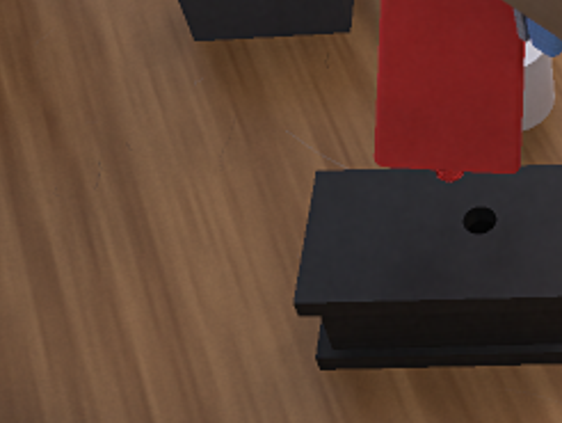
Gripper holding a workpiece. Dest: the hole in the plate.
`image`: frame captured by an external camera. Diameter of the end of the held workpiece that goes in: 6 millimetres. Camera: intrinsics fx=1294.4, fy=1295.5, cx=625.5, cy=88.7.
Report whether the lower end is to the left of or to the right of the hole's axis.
left
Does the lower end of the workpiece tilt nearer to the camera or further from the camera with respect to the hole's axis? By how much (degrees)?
8° further
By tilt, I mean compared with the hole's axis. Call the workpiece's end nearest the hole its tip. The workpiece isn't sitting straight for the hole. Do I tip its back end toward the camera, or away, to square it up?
Away
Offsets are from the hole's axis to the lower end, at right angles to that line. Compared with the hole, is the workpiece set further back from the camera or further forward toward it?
Further back
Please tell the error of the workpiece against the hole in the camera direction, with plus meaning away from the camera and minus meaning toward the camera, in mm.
+5.0 mm
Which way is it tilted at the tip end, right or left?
left
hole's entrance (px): (479, 220)
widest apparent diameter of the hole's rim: 34 px
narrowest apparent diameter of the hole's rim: 27 px
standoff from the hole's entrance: 12.4 mm
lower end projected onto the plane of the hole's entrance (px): (456, 205)
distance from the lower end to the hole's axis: 6.5 mm
